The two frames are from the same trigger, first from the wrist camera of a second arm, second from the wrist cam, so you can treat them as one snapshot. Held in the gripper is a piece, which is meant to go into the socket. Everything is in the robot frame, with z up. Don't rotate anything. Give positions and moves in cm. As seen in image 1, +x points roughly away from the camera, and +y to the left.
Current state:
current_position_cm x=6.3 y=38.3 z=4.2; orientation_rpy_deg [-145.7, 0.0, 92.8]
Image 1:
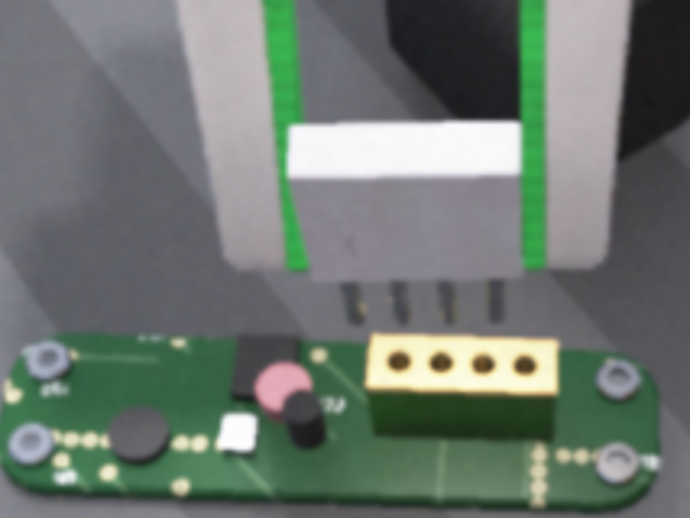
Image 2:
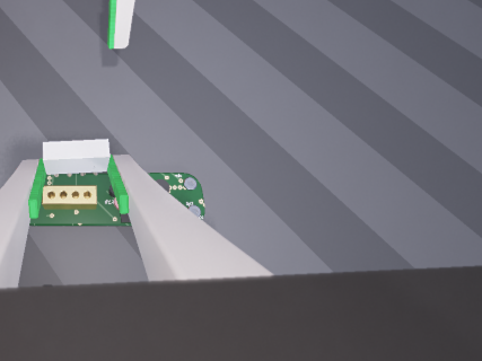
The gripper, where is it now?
x=6.3 y=38.3 z=4.2
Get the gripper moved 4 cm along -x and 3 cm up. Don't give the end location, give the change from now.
x=-4.0 y=0.0 z=3.0
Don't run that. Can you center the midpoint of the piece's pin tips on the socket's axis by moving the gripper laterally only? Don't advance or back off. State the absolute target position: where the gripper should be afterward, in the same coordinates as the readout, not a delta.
x=6.8 y=38.0 z=4.2
